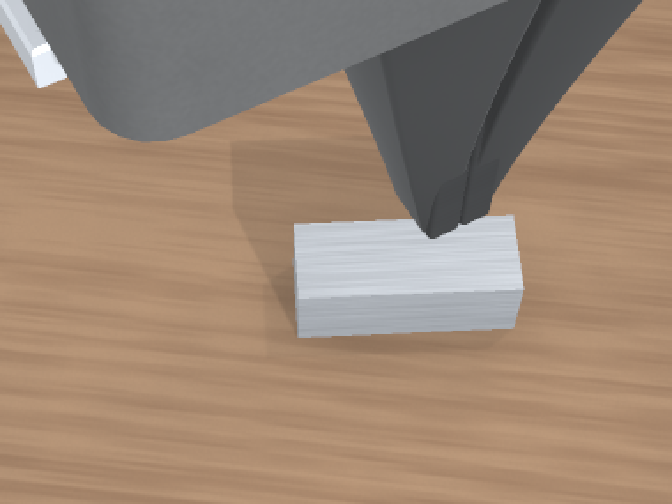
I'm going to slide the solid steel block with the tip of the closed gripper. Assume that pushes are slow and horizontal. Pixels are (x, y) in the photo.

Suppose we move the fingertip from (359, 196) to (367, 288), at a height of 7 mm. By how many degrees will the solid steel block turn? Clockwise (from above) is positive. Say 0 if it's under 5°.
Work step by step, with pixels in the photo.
In the photo, it goes mostly down.
The center of mass is at (404, 276). Projected to the push's height, it's at (403, 283).
The push's line passes left of the center of mass.
Pushing down, left of the center of mass, turns it counterclockwise.
Answer: -30
